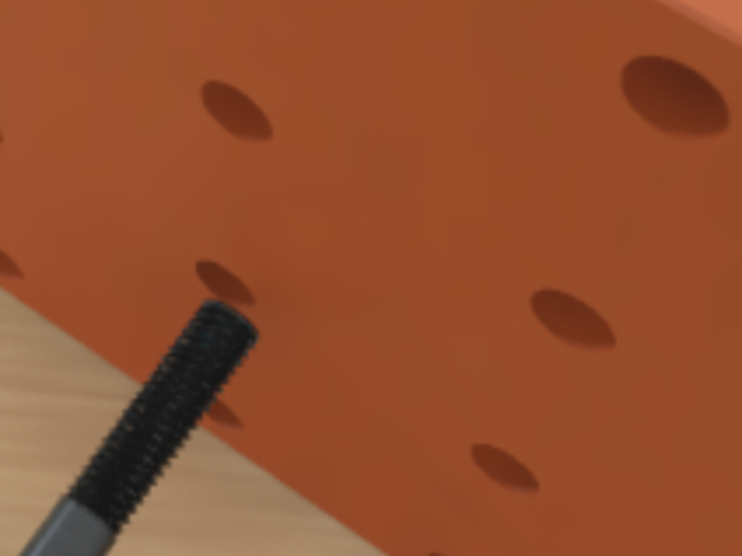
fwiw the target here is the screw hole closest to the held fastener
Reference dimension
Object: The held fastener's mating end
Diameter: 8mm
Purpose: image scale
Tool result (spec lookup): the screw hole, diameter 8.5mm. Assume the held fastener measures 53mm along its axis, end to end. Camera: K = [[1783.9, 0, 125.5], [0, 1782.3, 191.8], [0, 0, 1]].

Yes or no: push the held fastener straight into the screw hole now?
No. Swing the held fastener's back end 3° left and 4° to the near side, pivoting on its tip. Move the held fastener 3 mm left and 1 mm to the far side. Then slide it straight in.
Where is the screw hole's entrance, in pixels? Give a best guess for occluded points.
(225, 285)
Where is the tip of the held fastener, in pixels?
(232, 318)
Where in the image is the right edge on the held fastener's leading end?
(260, 339)
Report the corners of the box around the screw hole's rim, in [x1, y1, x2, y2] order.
[195, 259, 255, 311]
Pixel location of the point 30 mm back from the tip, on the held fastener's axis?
(76, 535)
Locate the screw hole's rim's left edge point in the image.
(196, 262)
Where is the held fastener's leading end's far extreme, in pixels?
(225, 326)
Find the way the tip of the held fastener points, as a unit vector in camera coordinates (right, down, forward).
[0.58, -0.75, 0.32]
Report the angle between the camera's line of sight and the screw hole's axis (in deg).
68°
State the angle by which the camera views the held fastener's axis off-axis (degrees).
72°
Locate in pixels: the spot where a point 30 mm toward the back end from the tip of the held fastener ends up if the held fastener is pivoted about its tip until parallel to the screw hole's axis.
(67, 523)
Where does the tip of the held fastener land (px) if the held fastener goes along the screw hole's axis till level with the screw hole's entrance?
(247, 300)
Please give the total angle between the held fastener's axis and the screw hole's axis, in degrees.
5°
